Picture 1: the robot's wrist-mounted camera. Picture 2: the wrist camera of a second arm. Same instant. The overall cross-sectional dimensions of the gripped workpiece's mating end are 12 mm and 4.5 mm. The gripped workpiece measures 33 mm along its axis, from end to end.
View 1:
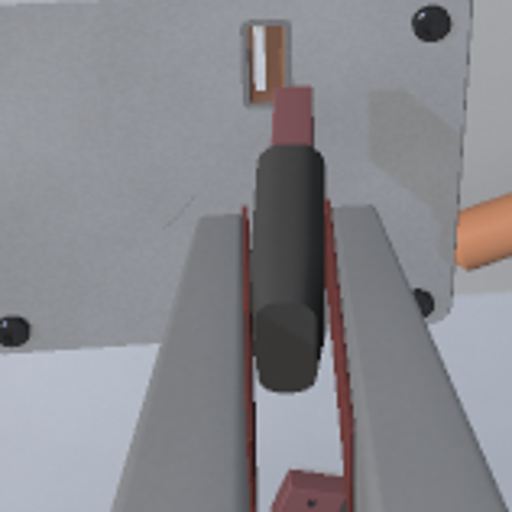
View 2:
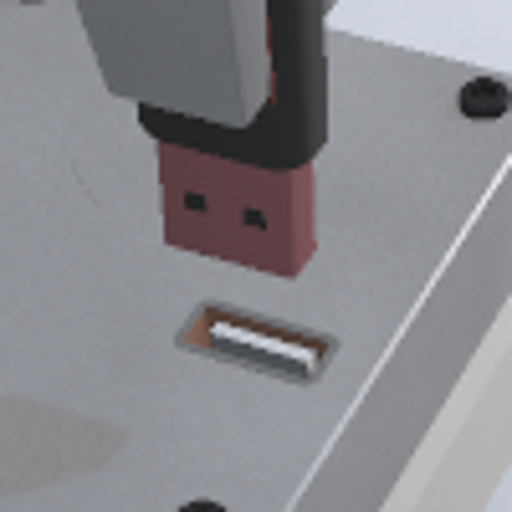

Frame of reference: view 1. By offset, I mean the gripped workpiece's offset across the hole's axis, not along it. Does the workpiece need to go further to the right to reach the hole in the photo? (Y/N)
N

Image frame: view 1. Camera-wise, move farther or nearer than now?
Farther

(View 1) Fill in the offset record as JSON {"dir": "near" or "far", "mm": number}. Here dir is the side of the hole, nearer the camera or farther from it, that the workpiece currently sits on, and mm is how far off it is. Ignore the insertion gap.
{"dir": "near", "mm": 1.1}

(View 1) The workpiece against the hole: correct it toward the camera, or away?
away

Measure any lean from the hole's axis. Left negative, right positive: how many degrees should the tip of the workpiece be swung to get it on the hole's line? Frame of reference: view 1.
-4°

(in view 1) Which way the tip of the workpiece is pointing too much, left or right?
It points too much to the right.
